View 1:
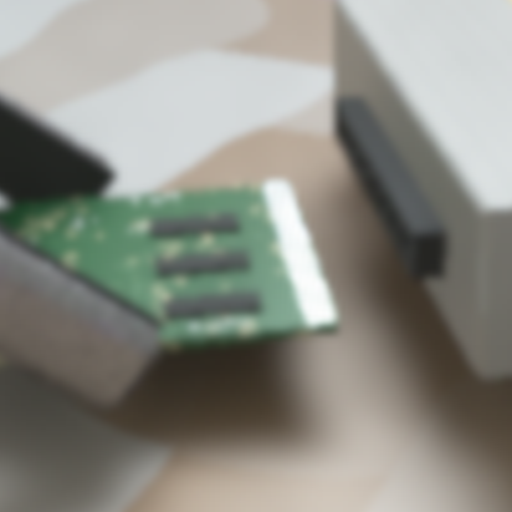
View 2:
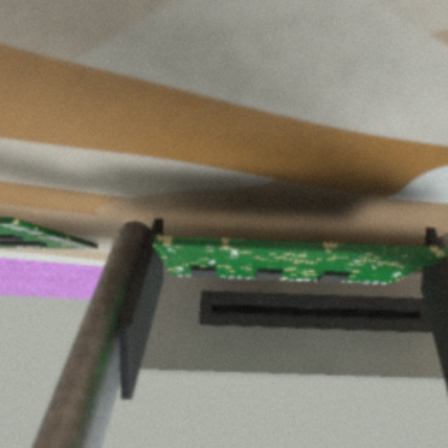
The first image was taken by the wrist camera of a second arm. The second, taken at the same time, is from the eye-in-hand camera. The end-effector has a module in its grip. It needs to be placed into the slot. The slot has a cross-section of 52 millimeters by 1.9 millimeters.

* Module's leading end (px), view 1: (310, 251)
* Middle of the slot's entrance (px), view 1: (369, 181)
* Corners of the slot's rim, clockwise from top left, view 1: (337, 119), (408, 242), (407, 254), (337, 129)
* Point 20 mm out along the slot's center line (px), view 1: (245, 191)
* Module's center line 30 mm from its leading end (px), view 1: (116, 267)
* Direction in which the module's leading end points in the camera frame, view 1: [0.99, -0.08, 0.13]
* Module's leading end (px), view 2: (281, 276)
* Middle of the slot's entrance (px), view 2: (316, 311)
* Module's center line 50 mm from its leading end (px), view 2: (300, 249)
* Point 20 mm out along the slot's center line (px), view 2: (323, 307)
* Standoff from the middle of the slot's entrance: 11.4 mm
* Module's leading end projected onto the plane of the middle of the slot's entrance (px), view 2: (279, 280)
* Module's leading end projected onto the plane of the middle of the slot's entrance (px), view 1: (382, 245)
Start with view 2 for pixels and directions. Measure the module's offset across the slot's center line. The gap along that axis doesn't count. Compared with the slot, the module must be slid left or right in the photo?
Right
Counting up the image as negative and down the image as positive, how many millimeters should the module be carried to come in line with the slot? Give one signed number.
+7.2 mm
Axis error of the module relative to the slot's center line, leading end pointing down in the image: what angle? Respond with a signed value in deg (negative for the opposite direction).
+1
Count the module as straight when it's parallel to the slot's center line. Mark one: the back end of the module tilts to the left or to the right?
right
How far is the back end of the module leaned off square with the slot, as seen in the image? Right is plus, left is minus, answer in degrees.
2°
